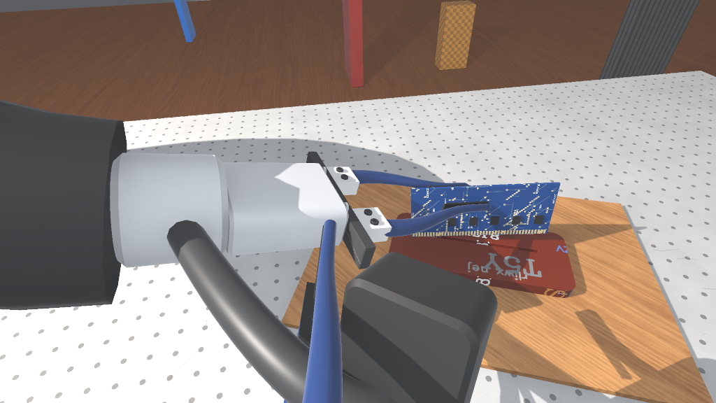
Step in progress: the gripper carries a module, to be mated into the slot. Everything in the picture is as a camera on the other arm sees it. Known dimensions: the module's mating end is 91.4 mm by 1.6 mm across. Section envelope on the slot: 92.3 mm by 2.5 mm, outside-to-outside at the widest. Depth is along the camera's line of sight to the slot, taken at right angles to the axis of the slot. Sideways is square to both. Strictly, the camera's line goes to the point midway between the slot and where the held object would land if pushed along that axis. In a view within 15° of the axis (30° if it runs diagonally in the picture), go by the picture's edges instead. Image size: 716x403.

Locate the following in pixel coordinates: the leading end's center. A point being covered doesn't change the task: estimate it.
(477, 234)
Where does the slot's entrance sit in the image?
(469, 240)
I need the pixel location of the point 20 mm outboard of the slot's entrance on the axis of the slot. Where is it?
(474, 220)
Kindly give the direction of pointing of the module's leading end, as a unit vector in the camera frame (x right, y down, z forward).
[0.10, 0.80, 0.59]
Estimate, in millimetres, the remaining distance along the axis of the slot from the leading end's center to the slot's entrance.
6.4 mm
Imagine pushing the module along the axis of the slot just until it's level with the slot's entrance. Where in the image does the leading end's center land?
(476, 241)
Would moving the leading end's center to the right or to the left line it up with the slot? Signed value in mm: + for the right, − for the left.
-4.4
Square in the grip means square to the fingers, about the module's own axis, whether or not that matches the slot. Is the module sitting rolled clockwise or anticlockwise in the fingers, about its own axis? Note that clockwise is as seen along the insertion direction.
clockwise
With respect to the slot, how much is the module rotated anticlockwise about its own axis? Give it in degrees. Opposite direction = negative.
9
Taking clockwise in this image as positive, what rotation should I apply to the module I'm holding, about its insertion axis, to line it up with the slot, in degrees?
+9°
